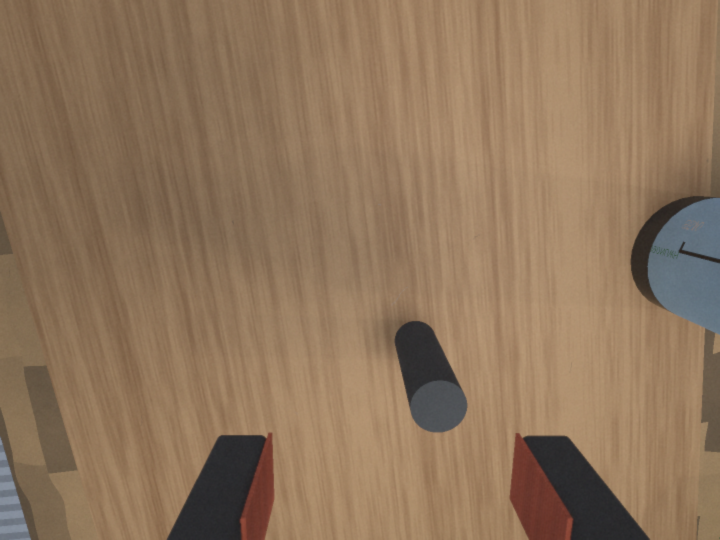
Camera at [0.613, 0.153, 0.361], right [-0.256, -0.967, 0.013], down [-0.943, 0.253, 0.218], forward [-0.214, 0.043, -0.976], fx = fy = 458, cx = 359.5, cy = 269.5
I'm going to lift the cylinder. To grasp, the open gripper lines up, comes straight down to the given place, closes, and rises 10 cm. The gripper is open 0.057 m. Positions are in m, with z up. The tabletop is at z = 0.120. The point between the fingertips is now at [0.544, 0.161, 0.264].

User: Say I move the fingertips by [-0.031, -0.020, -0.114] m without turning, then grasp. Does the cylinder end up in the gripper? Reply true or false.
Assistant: true

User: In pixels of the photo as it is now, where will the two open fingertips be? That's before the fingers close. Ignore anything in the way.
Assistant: [369, 363] and [484, 363]

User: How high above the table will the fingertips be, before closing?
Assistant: 0.031 m

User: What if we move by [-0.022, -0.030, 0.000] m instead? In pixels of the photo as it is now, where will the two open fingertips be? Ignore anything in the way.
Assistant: [416, 513] and [646, 513]

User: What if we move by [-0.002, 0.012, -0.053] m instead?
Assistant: [268, 382] and [429, 382]
